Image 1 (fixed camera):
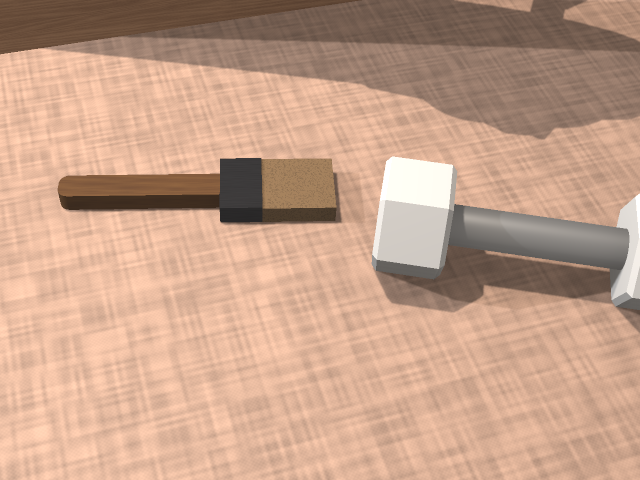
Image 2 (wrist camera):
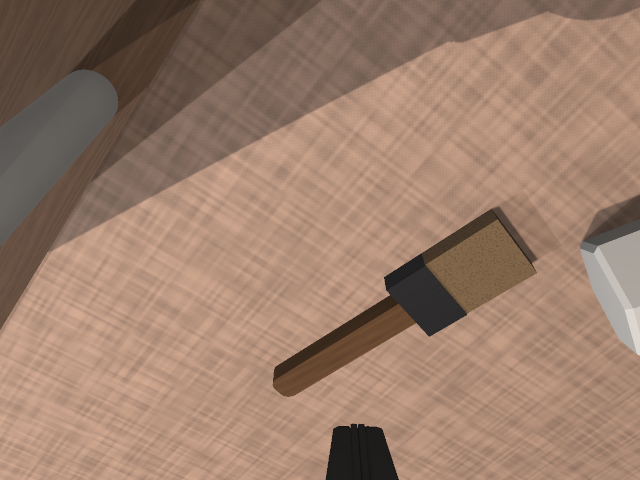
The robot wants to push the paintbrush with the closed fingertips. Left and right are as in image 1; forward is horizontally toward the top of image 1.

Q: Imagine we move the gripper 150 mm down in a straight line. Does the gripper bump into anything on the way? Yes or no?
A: No
